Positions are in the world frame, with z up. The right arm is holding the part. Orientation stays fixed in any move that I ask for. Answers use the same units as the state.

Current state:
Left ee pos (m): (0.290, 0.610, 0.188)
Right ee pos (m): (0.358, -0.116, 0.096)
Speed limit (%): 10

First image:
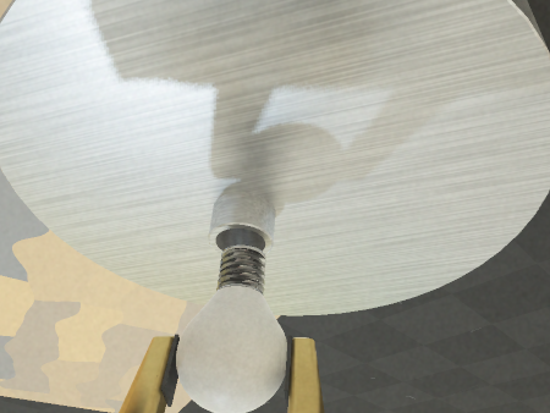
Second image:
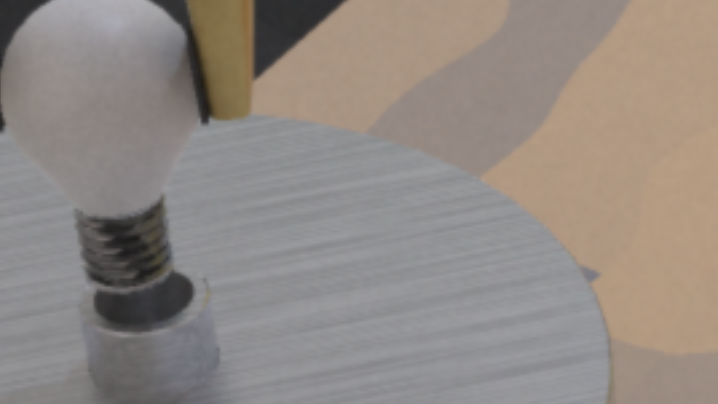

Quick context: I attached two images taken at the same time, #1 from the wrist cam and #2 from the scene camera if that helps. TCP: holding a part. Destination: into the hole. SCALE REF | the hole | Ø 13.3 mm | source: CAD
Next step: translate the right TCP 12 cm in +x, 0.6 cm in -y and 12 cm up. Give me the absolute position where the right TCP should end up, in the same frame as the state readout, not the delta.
(0.478, -0.122, 0.216)
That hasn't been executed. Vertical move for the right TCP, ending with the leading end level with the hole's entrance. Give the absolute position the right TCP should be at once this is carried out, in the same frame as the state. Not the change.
(0.358, -0.116, 0.092)
